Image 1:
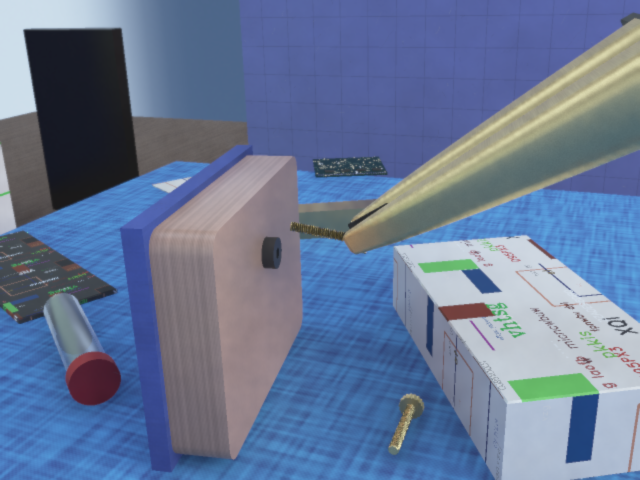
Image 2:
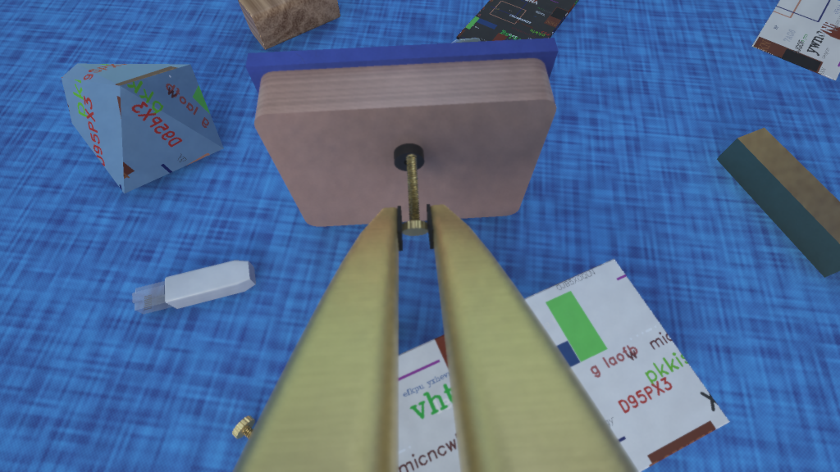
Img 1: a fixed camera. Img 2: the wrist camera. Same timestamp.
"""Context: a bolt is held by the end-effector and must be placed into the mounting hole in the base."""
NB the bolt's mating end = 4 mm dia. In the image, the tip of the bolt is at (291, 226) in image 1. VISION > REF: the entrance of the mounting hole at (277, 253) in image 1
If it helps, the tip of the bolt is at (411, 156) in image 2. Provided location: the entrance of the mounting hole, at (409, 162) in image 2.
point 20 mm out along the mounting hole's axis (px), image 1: (327, 255)
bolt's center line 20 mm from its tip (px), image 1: (341, 236)
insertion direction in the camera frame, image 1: [-0.98, -0.04, 0.20]
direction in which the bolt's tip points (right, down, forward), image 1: [-0.97, -0.20, 0.15]
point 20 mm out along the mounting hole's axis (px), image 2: (411, 204)
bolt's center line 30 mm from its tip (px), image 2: (415, 231)
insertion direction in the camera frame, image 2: [-0.06, -0.89, 0.45]
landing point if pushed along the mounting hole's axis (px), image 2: (410, 144)
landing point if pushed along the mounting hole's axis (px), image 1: (276, 225)

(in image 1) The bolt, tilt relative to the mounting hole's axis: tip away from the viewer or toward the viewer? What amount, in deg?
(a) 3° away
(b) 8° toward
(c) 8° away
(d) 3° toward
d

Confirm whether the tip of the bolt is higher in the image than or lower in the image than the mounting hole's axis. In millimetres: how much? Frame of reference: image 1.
higher, 11 mm

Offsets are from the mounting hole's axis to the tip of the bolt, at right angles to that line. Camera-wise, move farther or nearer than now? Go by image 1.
Farther

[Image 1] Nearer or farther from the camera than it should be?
nearer

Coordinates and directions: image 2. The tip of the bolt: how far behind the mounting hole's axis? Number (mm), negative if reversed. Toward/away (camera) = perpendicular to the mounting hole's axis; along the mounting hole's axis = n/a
-11

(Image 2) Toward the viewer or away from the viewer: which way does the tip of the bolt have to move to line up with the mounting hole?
away

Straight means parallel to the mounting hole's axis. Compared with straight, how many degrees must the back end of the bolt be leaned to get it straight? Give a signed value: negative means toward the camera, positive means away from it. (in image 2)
-9°

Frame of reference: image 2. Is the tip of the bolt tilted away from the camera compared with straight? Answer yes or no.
no
